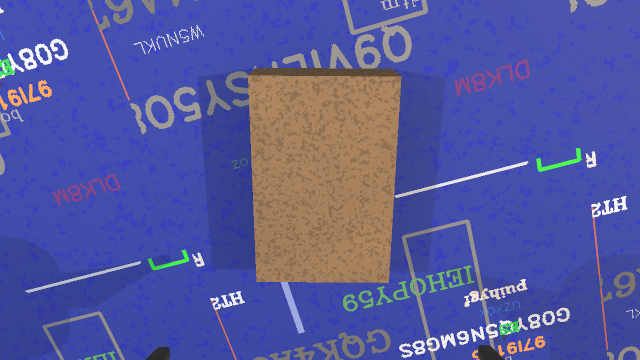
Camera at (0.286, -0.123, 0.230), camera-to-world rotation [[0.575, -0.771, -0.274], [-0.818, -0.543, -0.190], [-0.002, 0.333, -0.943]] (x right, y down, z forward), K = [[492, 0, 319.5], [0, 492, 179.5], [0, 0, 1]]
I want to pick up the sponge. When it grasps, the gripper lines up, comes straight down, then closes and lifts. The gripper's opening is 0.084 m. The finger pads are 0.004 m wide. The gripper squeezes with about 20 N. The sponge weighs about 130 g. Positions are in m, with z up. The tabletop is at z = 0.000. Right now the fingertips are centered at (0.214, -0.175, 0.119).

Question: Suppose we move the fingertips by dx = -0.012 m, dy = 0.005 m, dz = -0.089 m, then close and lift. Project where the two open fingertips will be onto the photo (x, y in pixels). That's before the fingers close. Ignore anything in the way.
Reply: (204, 233) and (392, 232)

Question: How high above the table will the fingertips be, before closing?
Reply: 0.030 m

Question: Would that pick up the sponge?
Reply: No

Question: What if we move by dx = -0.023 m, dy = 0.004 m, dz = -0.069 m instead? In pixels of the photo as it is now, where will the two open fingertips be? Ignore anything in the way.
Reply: (182, 275) and (384, 274)

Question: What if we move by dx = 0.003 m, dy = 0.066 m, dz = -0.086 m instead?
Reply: (94, 131) and (298, 130)

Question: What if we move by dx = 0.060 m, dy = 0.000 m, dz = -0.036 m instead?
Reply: (298, 143) and (570, 141)
